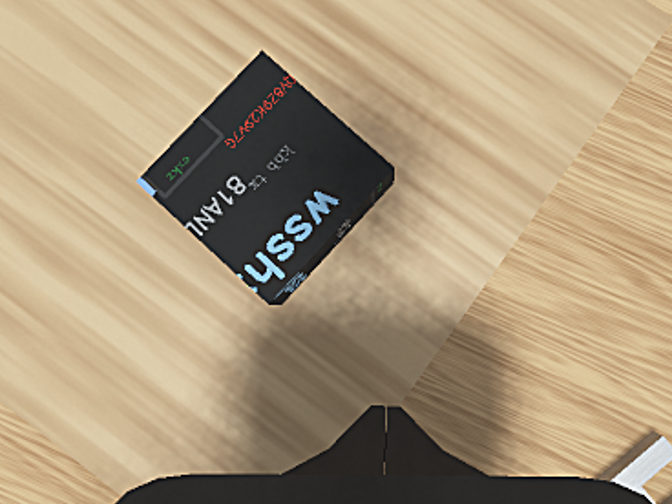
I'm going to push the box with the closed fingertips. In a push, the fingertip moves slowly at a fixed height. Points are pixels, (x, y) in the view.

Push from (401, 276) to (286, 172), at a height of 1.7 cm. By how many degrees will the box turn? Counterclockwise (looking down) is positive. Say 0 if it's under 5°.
13
